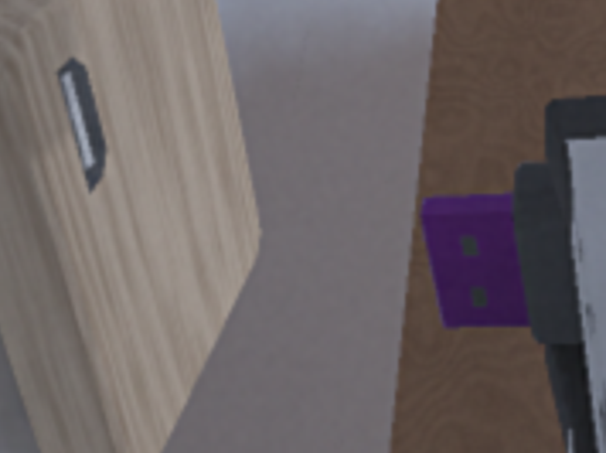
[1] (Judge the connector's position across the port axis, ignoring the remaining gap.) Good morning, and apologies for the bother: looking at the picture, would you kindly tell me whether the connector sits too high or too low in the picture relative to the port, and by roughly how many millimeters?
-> Too low, by 12.0 mm
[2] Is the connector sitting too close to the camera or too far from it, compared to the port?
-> Too far
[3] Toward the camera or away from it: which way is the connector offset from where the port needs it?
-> Away
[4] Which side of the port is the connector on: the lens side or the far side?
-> the far side
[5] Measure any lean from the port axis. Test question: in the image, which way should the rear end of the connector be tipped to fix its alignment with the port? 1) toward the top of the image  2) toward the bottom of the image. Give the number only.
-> 2
